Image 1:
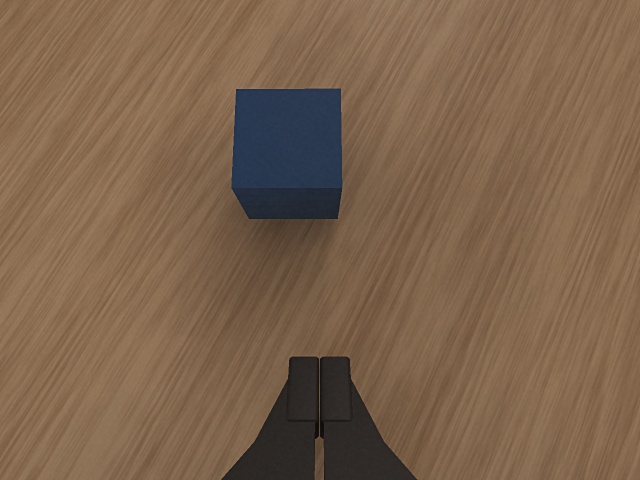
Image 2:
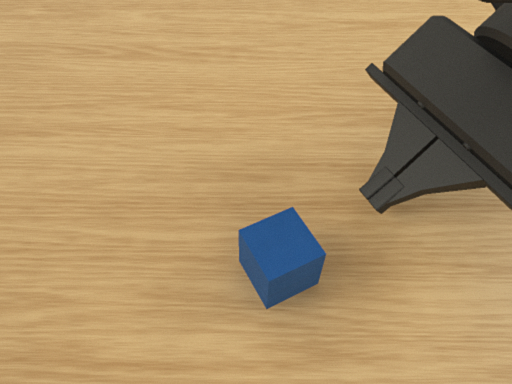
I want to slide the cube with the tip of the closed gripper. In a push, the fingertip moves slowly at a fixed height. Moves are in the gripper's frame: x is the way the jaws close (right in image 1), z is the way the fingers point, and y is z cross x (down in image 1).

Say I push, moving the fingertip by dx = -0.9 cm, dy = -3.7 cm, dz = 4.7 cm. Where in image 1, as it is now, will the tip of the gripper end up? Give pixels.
(291, 173)

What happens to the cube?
It slides along with almost no turn.
